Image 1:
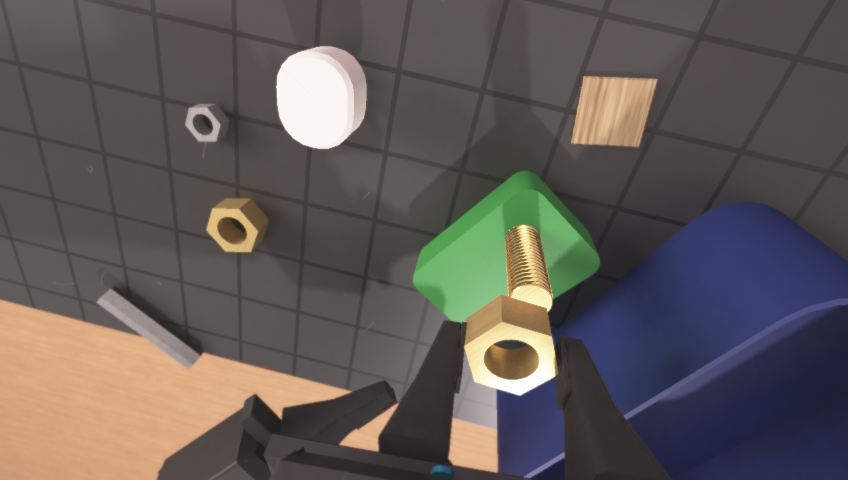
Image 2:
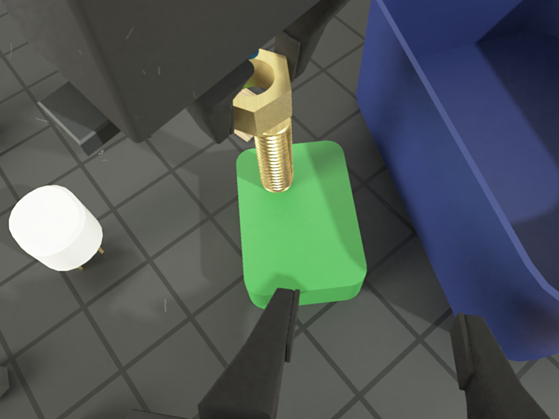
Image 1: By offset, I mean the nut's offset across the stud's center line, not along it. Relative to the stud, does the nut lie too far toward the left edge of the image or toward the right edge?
It lies too far toward the left edge.
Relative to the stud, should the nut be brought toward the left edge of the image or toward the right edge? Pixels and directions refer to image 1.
It should be brought toward the right edge.
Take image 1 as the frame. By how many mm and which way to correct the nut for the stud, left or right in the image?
7.9 mm right
